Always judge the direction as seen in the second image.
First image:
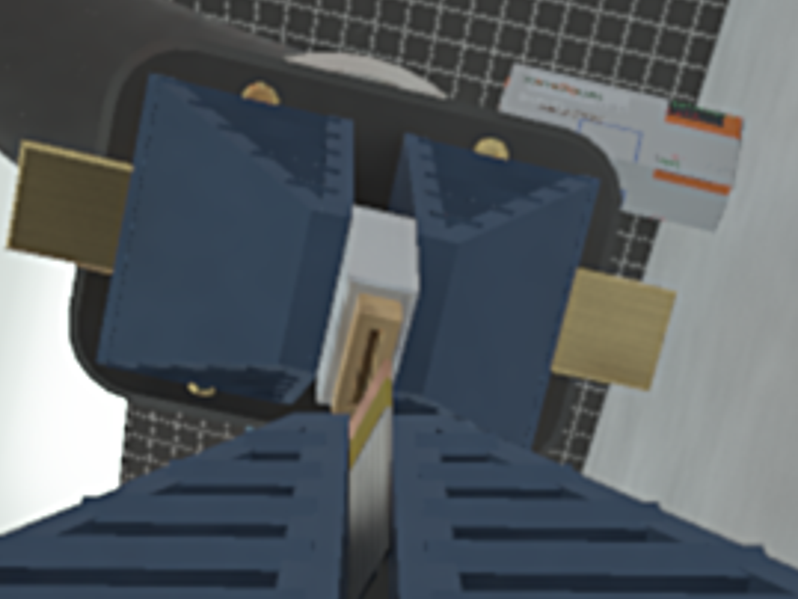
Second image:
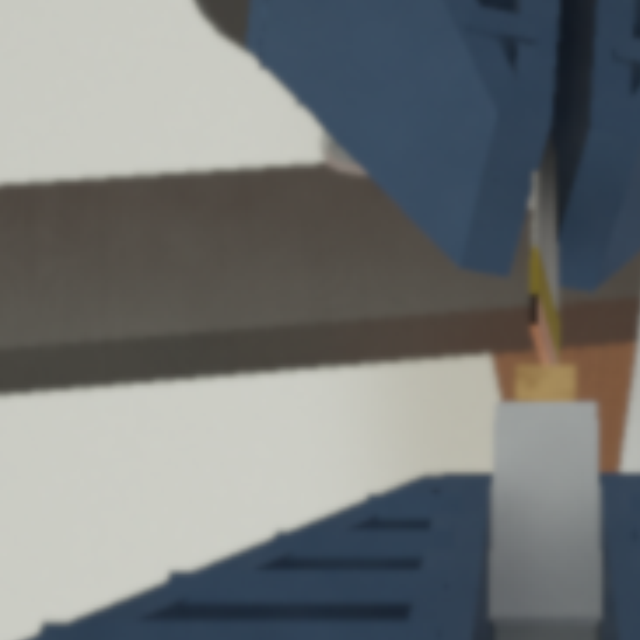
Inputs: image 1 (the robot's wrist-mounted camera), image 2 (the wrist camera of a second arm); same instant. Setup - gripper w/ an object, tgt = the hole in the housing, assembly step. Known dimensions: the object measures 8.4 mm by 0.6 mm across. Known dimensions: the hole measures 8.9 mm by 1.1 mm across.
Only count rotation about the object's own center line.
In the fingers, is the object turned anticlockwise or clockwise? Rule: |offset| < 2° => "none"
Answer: anticlockwise

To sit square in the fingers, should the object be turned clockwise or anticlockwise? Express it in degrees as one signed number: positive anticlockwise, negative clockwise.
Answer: -25
